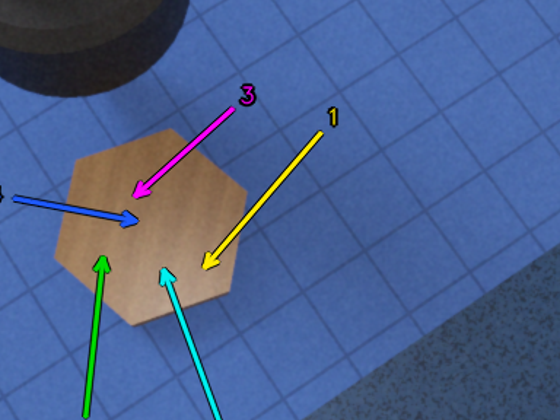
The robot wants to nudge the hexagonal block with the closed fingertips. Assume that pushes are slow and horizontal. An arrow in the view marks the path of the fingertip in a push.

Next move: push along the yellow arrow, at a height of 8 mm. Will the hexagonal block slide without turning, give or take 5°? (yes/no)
no
